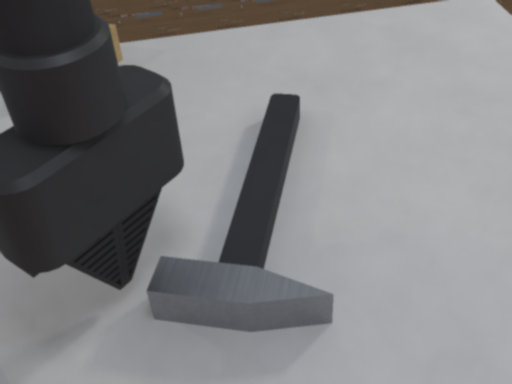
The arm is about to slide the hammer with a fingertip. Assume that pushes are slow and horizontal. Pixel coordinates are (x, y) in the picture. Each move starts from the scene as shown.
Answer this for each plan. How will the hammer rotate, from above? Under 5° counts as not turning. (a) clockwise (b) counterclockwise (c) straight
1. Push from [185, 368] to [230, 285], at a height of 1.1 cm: c
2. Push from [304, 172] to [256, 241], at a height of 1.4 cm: b
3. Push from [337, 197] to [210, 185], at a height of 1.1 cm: b
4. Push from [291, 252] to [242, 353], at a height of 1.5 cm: a
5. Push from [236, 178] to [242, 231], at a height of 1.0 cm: a
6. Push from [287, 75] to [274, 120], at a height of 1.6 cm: c
